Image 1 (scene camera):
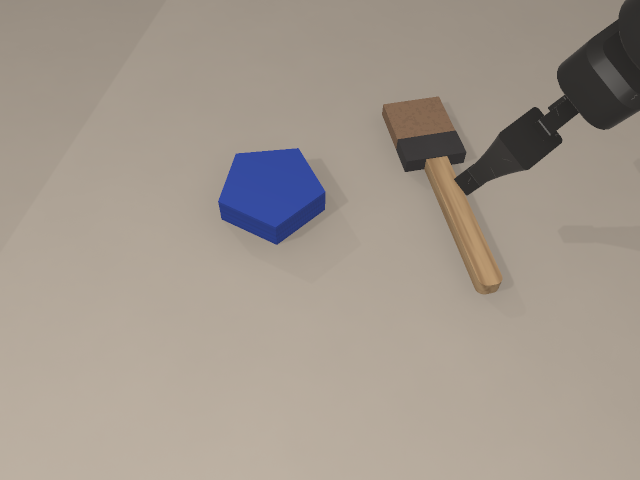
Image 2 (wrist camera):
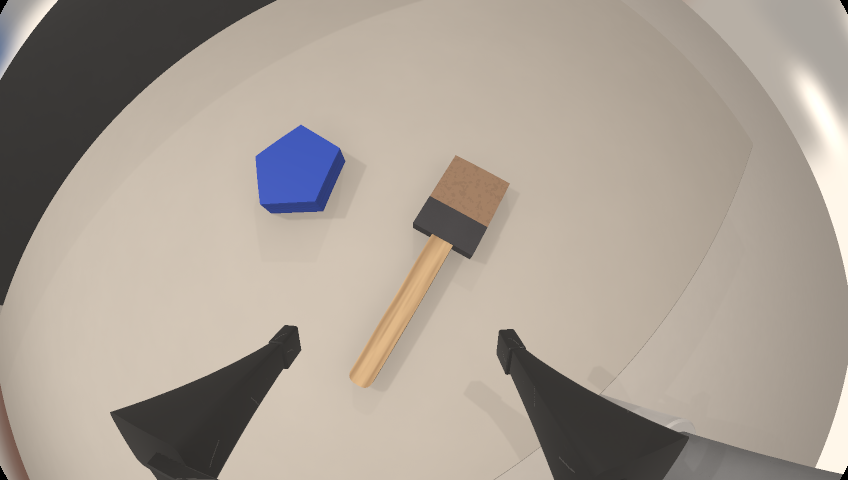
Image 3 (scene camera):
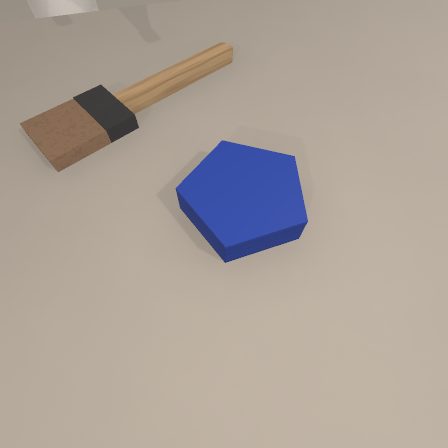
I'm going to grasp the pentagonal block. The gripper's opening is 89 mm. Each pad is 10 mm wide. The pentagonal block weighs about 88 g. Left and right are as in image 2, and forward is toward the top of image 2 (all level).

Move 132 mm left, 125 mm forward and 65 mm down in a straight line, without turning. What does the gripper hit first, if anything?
Nothing
